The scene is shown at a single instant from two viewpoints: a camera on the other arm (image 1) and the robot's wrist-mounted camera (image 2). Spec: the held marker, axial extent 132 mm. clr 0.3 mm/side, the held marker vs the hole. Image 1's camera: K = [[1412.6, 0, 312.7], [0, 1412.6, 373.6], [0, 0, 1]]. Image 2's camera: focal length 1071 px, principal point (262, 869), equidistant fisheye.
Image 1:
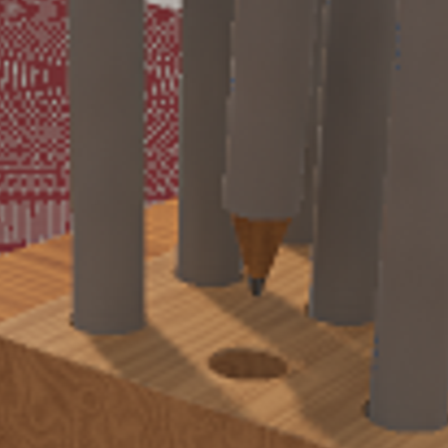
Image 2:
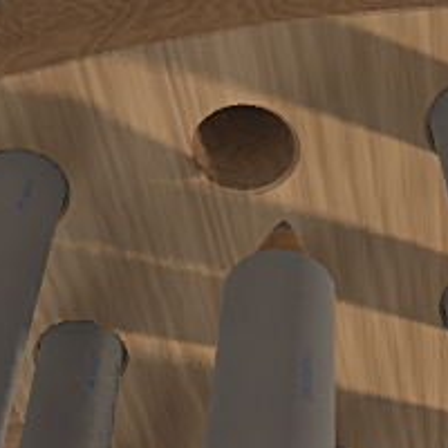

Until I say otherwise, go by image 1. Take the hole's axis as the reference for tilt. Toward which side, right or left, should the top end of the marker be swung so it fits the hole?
left
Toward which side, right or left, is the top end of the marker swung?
right
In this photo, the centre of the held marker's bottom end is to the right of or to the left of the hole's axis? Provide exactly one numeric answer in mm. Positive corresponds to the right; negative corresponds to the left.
0.7
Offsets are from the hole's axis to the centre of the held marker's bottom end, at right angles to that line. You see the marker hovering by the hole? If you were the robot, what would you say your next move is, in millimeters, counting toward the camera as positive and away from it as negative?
+9.8 mm
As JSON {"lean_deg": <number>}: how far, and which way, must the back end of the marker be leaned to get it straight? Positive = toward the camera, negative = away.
{"lean_deg": -2.1}
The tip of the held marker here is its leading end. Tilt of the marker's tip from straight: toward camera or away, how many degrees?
Away, 2.1°
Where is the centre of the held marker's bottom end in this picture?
(255, 295)
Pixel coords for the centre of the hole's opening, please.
(249, 363)
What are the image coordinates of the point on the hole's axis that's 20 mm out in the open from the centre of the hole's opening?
(253, 270)
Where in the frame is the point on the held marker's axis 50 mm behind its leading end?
(272, 54)
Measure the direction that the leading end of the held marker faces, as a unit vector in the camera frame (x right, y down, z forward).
[-0.08, 0.89, 0.44]
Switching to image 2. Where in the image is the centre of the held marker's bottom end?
(283, 224)
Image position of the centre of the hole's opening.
(242, 150)
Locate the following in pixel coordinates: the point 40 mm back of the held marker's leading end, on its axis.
(273, 385)
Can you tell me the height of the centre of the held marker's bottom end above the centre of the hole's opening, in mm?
10.9 mm
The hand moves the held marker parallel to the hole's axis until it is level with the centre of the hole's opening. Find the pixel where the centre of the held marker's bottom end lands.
(283, 190)
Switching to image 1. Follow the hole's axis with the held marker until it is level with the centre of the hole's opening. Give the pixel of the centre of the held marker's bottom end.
(254, 344)
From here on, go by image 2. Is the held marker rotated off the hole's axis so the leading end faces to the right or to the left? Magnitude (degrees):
right, 2.6°
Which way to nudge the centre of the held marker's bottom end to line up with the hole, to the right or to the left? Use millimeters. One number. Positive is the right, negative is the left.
-6.2
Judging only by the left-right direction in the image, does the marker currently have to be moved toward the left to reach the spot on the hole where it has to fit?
Yes
